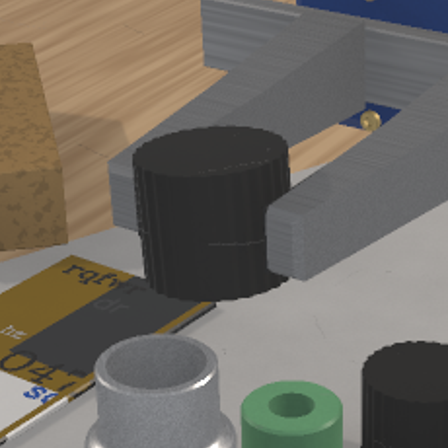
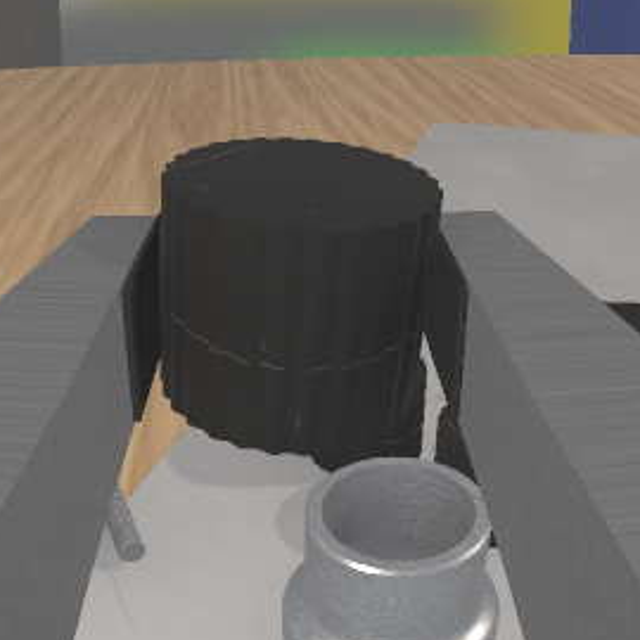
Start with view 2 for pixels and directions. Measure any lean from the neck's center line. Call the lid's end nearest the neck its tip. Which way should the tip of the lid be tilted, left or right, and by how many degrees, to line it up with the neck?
Right, 5 degrees
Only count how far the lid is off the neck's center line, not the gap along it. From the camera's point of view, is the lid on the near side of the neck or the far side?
The near side.
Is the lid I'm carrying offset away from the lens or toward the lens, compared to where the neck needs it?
It's offset toward the lens.
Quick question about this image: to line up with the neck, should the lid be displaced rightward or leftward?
It should be displaced rightward.
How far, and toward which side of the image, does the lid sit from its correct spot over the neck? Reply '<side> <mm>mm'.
left 13.9mm
